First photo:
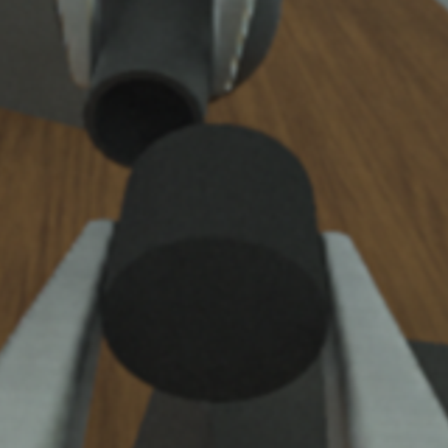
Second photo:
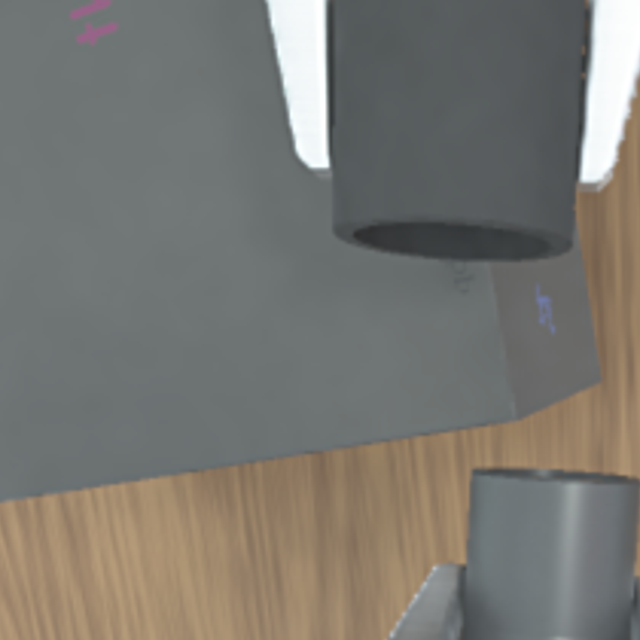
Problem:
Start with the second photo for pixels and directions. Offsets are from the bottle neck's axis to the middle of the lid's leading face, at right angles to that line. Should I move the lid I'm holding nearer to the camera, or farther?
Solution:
I should move it farther.
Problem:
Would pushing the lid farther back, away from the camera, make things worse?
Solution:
No
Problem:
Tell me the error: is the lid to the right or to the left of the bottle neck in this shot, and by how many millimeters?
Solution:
To the left, 14.6 millimeters
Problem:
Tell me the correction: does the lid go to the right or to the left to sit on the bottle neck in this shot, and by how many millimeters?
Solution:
To the right, 14.6 millimeters
